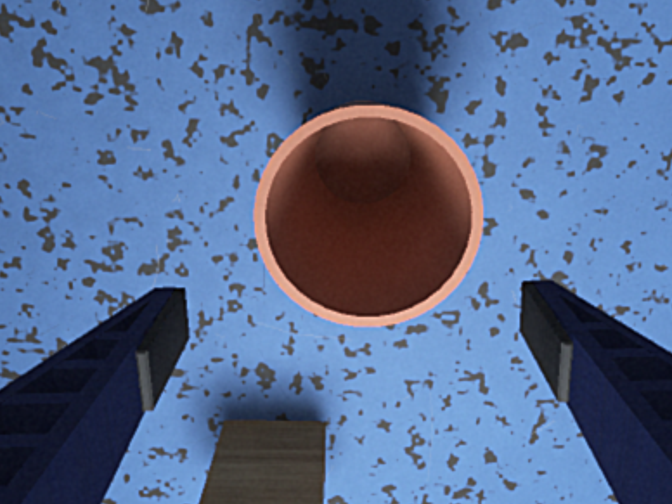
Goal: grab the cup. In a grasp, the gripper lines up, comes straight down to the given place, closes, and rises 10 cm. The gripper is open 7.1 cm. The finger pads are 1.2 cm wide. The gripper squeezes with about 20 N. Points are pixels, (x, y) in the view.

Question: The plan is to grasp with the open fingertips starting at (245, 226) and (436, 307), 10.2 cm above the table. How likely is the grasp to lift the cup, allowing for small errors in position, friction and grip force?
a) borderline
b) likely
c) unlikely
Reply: a
